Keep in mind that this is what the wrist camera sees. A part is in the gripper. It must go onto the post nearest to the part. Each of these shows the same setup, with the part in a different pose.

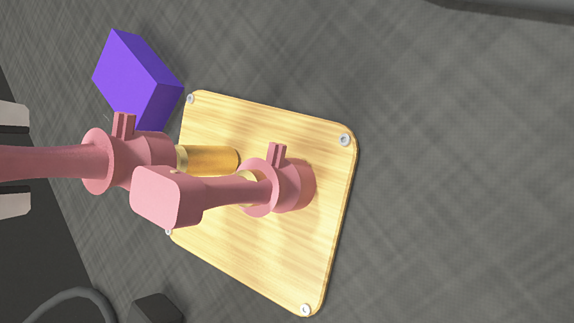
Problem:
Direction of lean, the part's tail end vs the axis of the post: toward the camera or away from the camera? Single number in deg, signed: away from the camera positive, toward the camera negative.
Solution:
0.3
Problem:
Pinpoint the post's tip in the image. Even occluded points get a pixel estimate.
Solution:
(173, 161)

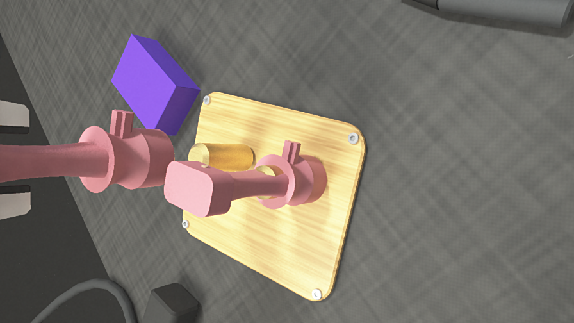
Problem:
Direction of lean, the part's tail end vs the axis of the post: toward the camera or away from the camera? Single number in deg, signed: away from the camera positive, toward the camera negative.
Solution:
-1.9
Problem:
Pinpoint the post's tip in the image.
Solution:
(195, 157)

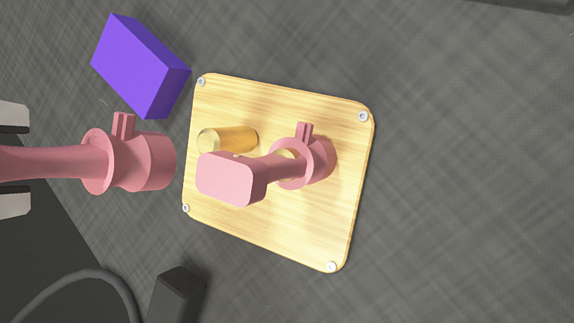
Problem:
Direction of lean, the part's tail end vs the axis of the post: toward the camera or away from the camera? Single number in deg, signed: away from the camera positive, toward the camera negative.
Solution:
6.4
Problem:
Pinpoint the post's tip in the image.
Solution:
(205, 143)

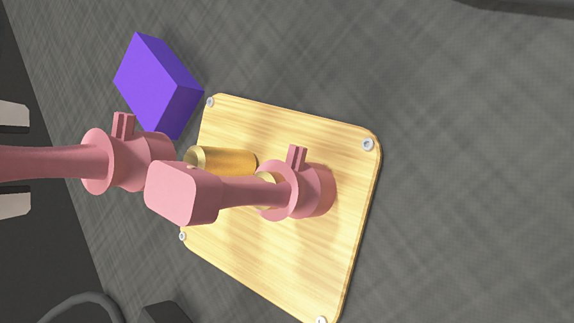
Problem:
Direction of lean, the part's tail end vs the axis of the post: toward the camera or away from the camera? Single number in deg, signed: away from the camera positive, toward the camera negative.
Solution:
-2.6
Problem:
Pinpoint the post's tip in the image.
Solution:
(190, 161)

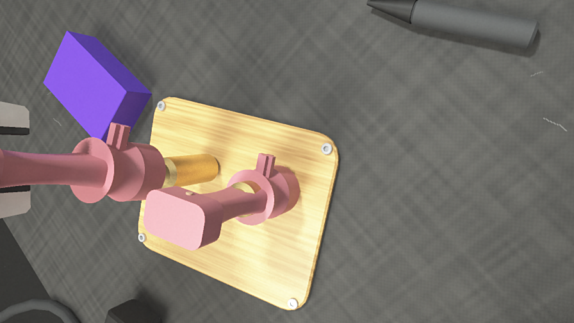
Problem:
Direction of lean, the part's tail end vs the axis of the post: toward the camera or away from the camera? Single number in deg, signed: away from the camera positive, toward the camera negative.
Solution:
-0.9
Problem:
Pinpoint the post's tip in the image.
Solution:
(160, 174)
